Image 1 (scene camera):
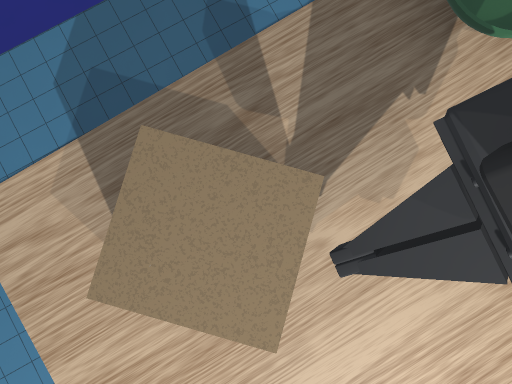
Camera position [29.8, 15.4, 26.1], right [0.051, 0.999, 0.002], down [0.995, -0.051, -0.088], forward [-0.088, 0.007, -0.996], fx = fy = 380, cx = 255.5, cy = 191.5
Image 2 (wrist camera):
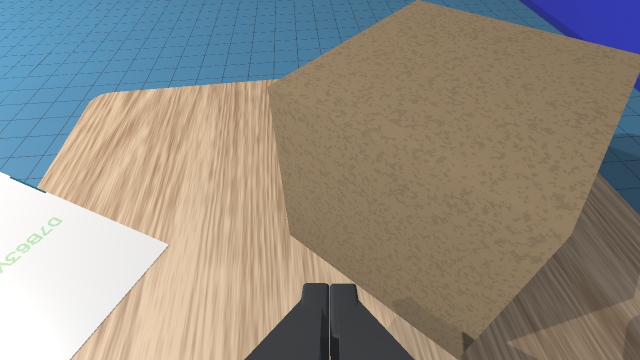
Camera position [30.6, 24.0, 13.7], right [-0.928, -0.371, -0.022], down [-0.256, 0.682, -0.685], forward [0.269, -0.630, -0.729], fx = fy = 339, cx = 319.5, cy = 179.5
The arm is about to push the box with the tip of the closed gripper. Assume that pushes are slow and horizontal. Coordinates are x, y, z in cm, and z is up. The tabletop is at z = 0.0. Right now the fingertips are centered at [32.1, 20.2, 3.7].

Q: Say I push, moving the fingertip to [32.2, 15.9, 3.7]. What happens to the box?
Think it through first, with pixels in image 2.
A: The push goes from [329, 309] to [367, 204].
In image 2, it goes mostly up.
The center of mass is at [435, 161]. Projected to the push's height, it's at [433, 167].
The push's line passes left of the center of mass.
Pushing up, left of the center of mass, turns it clockwise.
Answer: It slides, and turns clockwise by about 10° (seen from above).

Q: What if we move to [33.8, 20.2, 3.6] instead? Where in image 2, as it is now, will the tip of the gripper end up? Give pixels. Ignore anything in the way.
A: [279, 291]

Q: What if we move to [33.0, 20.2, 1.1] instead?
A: [304, 329]

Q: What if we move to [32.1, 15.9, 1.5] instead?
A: [365, 237]

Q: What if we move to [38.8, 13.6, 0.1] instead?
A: [257, 181]

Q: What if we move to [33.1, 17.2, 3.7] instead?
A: [332, 223]

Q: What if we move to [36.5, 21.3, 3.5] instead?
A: [186, 293]
